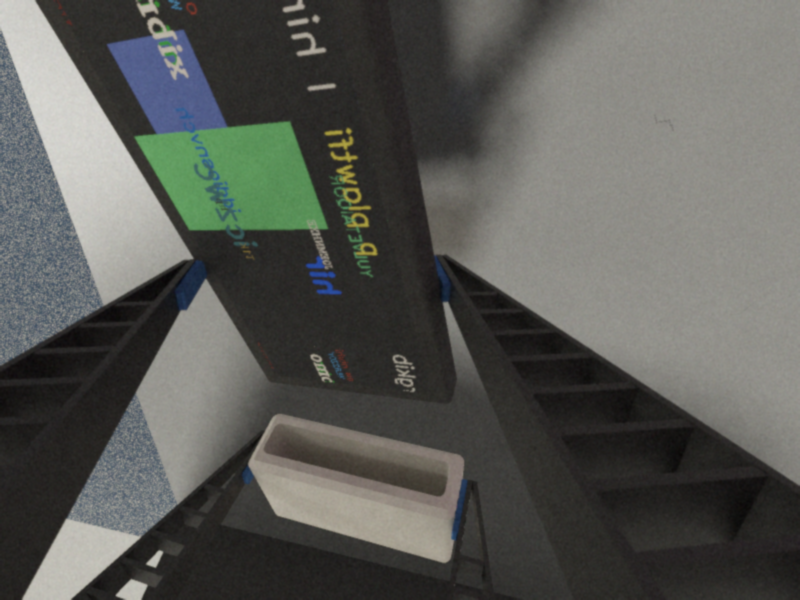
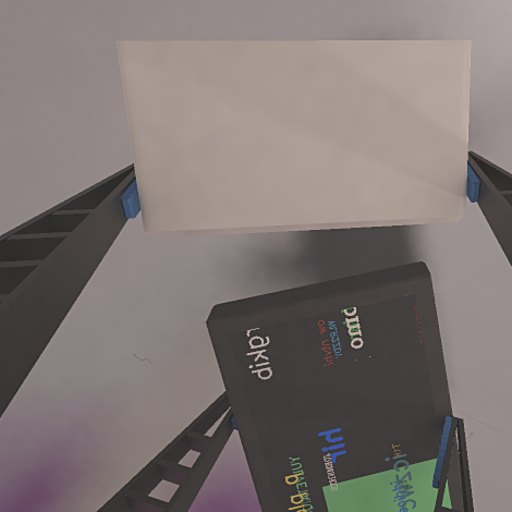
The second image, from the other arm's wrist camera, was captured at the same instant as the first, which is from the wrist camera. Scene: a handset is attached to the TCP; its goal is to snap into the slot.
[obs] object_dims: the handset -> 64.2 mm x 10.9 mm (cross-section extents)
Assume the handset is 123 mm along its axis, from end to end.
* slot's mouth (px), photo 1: (354, 457)
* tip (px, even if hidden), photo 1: (358, 379)
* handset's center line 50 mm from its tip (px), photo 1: (309, 259)
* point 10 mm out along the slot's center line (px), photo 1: (350, 442)
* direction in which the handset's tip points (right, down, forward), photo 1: [0.19, 0.73, 0.65]
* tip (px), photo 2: (320, 289)
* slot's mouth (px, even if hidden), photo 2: (314, 216)
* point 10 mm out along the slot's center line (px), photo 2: (316, 253)
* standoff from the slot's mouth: 26.7 mm
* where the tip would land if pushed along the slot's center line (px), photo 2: (316, 201)
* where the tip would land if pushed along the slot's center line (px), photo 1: (366, 424)
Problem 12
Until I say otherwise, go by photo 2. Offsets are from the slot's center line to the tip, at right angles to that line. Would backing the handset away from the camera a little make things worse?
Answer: Yes
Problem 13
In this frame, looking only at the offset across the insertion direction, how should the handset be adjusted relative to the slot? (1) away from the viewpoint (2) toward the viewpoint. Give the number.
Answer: 2
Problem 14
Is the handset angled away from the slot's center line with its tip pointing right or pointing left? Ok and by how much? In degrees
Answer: left, 9 degrees
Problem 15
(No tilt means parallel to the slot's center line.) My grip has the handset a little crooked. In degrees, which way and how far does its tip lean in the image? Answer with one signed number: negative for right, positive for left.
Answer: 9°
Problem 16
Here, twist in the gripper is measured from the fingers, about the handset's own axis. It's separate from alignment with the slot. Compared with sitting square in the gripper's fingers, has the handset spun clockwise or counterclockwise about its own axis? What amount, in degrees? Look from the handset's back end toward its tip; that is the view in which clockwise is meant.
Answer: clockwise, 23 degrees
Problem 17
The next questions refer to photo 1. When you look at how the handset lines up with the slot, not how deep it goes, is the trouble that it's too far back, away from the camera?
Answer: Yes
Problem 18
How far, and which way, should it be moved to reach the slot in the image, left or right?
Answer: 6.5 mm left
